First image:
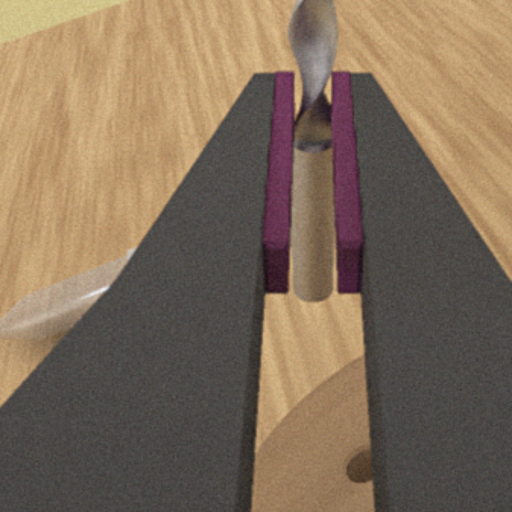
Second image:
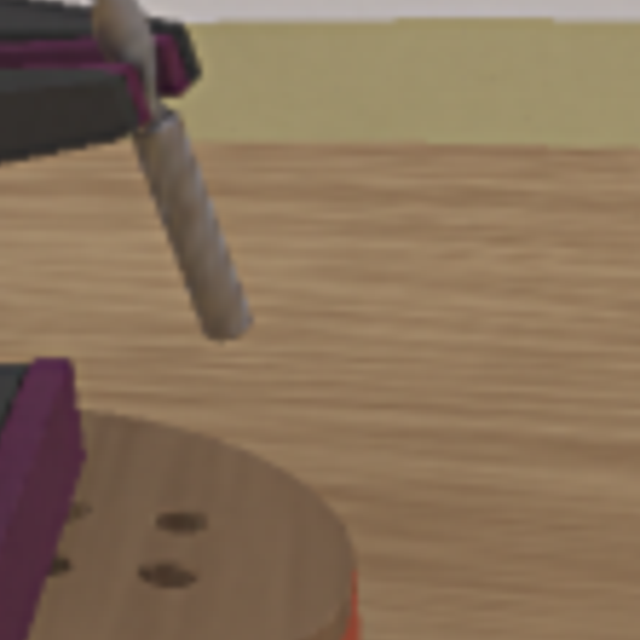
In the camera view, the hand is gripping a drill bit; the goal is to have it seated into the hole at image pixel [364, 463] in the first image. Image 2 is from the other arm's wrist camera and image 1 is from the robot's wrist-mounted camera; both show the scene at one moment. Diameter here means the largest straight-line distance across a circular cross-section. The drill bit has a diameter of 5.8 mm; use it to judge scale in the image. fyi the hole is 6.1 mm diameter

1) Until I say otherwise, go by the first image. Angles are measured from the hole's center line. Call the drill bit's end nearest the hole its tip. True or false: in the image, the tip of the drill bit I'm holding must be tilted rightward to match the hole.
True
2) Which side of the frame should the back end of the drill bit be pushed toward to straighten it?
Left
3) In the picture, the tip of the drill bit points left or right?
left
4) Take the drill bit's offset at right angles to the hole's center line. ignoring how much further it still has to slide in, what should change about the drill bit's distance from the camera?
make it closer
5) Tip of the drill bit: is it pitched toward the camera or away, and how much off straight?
Away, 19°
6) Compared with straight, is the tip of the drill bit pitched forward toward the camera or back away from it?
The tip is pitched back away from the camera.
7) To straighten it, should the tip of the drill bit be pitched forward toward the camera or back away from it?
The tip should be pitched forward toward the camera.
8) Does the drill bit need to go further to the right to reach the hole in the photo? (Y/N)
N
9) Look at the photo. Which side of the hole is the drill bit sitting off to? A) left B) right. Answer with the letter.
B
